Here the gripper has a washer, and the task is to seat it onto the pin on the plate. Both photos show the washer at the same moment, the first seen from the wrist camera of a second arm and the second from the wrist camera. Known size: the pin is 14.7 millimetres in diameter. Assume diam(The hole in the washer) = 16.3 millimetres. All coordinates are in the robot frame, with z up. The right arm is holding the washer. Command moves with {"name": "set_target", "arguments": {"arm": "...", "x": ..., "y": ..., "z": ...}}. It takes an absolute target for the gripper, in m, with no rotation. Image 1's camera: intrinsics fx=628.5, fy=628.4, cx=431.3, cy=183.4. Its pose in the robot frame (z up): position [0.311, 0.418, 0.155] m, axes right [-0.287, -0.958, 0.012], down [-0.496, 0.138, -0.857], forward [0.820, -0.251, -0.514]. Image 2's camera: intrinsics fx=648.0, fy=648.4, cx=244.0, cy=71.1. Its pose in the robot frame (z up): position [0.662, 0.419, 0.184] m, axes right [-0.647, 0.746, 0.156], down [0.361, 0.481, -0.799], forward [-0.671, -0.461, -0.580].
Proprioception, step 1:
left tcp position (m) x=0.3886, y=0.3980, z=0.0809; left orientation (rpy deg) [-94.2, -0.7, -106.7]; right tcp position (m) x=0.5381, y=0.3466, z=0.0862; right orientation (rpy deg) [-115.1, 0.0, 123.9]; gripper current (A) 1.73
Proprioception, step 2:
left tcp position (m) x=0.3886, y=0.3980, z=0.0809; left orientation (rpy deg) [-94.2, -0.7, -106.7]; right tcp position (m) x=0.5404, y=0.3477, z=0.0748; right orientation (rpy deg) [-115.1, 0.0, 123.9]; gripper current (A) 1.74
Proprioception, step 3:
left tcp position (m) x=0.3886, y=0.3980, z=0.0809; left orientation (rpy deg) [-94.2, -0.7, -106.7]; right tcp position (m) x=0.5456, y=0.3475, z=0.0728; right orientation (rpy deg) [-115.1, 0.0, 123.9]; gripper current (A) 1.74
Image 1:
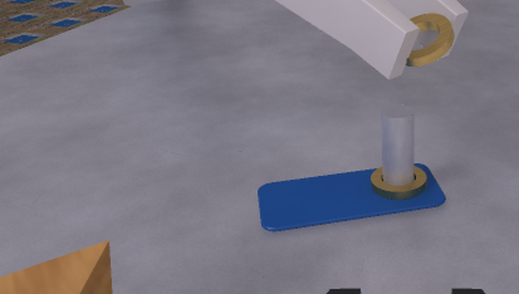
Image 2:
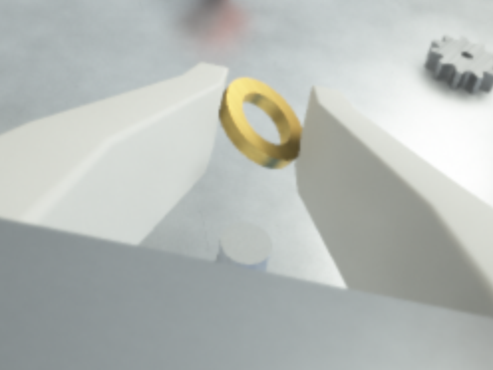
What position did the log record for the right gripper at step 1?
x=0.5381, y=0.3466, z=0.0862
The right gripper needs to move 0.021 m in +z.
{"name": "set_target", "arguments": {"arm": "right", "x": 0.5456, "y": 0.3475, "z": 0.0938}}
